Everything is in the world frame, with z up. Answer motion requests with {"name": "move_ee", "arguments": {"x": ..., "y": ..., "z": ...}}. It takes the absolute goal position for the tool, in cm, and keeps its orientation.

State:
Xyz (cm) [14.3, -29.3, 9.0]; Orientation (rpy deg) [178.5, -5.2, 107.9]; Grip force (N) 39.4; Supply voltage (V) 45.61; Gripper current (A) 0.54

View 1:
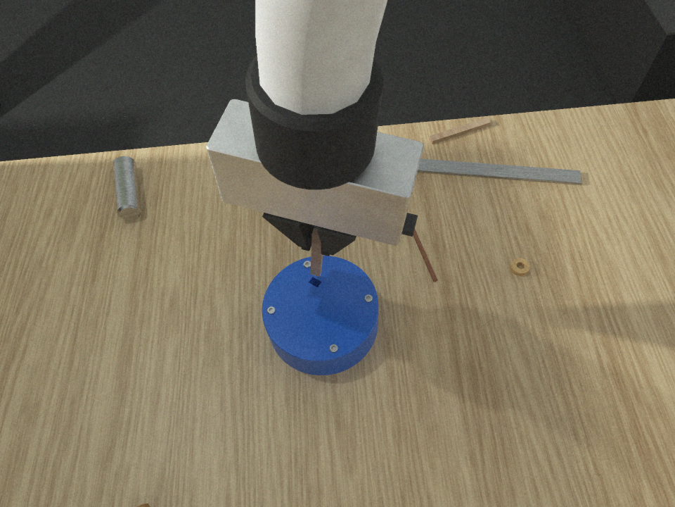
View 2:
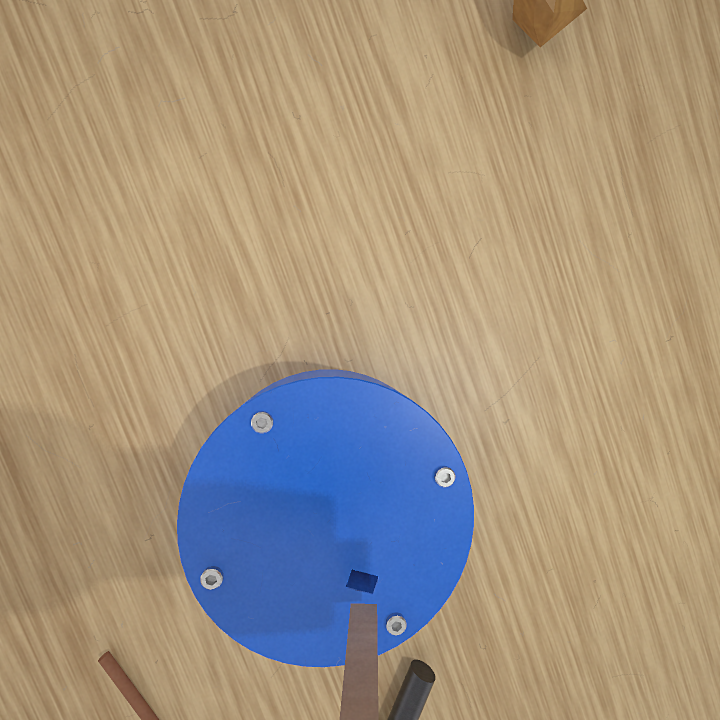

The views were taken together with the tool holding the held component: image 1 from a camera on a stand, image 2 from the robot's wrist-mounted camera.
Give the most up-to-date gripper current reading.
0.54 A
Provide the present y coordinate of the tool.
-29.3 cm
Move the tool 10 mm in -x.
{"name": "move_ee", "arguments": {"x": 13.3, "y": -29.3, "z": 9.0}}
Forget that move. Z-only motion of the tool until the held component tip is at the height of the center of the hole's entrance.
{"name": "move_ee", "arguments": {"x": 14.3, "y": -29.3, "z": 8.2}}
